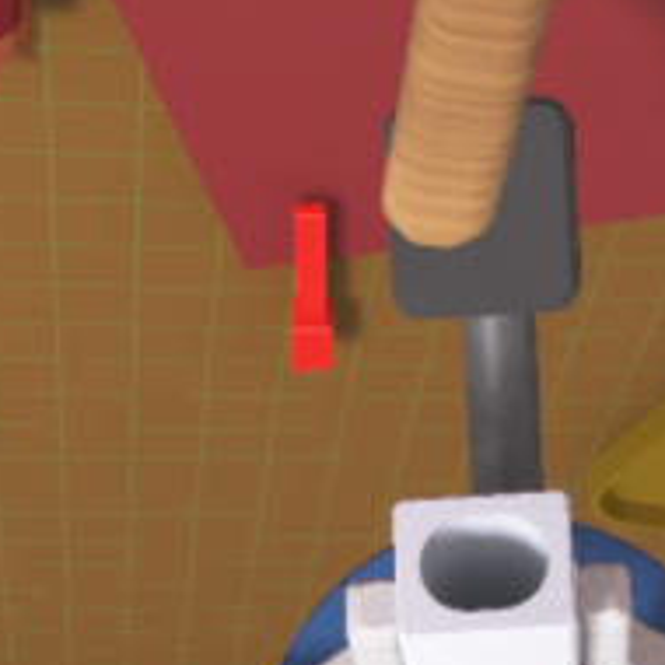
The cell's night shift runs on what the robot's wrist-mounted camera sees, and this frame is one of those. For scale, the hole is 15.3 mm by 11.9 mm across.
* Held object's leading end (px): (433, 226)
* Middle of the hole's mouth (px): (484, 562)
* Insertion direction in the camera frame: [-0.02, 0.48, 0.88]
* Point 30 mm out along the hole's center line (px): (470, 462)
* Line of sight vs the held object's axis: 30 degrees
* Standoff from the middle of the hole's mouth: 0.071 m
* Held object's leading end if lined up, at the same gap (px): (446, 279)
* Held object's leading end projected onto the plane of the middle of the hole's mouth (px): (473, 520)
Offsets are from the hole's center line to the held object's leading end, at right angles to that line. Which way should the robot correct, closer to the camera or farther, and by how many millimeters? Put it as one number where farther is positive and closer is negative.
-5 mm
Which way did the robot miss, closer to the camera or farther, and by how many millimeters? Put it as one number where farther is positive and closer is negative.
+5 mm
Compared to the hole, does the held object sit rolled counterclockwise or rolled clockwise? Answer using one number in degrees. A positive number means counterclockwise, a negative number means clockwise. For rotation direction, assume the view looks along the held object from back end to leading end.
-6
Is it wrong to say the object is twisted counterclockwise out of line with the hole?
Yes
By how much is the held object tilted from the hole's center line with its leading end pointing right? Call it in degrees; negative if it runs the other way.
-10
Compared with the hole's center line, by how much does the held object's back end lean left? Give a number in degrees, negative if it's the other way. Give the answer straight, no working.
-10
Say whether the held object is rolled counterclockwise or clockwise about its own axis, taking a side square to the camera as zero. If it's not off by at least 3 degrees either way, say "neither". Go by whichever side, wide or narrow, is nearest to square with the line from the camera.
Counterclockwise
